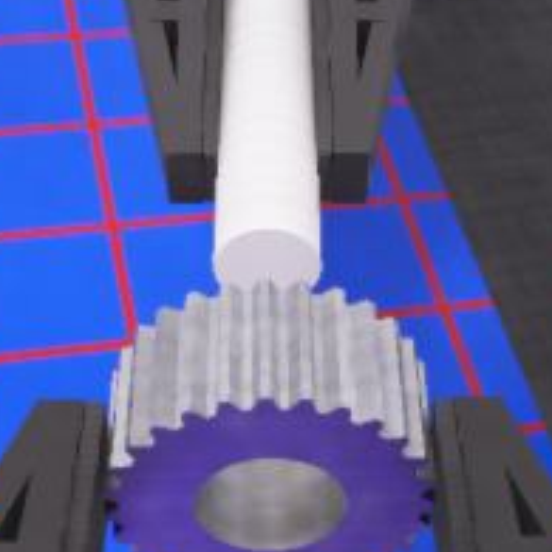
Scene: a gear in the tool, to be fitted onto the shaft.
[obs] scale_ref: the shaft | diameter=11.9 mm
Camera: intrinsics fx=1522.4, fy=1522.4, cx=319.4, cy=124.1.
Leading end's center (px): x=269, y=387
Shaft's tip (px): x=267, y=267
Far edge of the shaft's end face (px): x=267, y=304
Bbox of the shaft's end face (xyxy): [214, 229, 320, 304]
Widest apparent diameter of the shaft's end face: 107 px
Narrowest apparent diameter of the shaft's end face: 75 px
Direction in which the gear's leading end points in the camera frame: [-0.03, -0.64, 0.76]
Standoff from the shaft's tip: 26.8 mm
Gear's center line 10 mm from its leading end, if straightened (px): x=269, y=476
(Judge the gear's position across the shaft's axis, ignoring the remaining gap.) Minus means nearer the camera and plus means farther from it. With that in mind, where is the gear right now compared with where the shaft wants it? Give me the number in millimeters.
-11.4 mm
